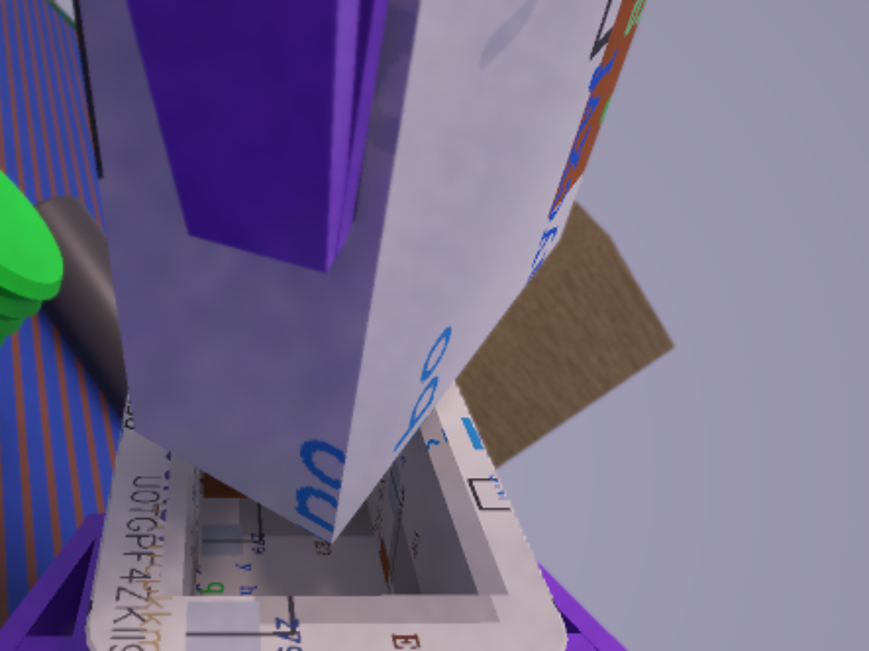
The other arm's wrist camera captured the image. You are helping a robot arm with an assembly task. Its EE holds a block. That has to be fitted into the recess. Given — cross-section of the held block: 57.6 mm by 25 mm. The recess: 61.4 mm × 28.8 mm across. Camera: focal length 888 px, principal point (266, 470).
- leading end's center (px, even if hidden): (367, 330)
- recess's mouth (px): (307, 416)
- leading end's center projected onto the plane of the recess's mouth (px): (359, 403)
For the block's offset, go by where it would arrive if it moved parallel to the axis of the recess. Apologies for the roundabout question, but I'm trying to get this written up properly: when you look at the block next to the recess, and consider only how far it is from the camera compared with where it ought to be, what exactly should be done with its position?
Move it closer to the camera
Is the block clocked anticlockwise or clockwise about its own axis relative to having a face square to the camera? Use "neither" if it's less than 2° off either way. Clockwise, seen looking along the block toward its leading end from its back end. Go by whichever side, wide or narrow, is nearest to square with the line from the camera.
clockwise
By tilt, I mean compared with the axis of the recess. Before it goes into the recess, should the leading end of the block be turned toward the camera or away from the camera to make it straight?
toward
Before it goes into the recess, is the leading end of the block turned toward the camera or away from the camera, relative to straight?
away
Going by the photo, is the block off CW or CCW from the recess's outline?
It's off 36° CW.
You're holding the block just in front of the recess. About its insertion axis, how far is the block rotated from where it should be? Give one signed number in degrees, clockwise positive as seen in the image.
+36°
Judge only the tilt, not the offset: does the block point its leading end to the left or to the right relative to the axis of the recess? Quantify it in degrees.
left, 2°
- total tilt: 20°
